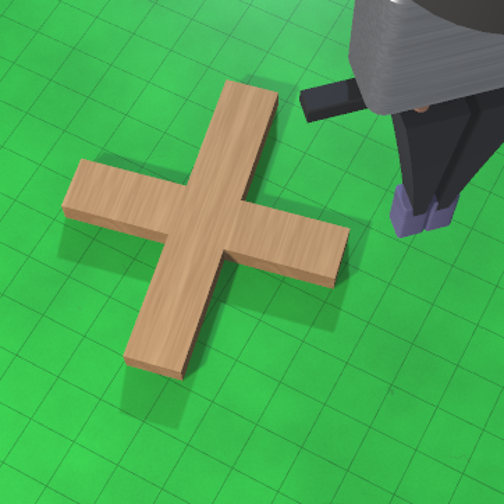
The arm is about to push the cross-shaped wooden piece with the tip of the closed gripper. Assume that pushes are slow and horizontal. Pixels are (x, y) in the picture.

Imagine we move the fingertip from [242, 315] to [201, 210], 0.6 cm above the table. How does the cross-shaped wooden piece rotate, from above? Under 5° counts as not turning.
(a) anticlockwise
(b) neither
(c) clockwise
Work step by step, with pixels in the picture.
In the picture, it goes mostly up.
The center of mass is at [205, 222].
The push's line passes through the center of mass.
Pushing up, through the center of mass, slides it with almost no turn.
Answer: b
